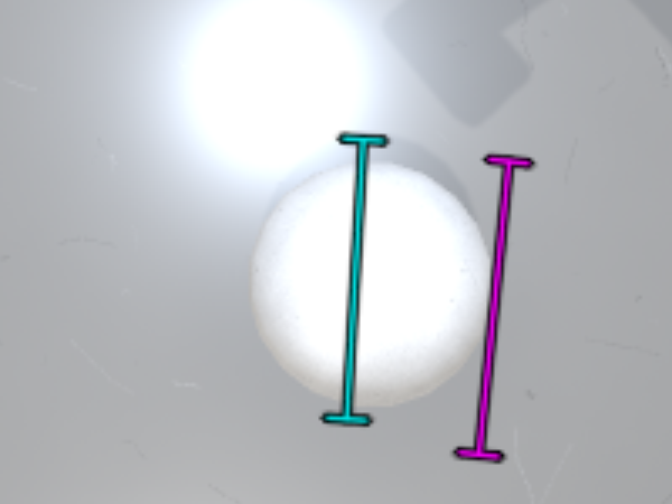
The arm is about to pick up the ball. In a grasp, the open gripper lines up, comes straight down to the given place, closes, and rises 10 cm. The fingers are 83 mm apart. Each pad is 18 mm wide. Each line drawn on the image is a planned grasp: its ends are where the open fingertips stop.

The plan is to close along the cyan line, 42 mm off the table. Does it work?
Yes
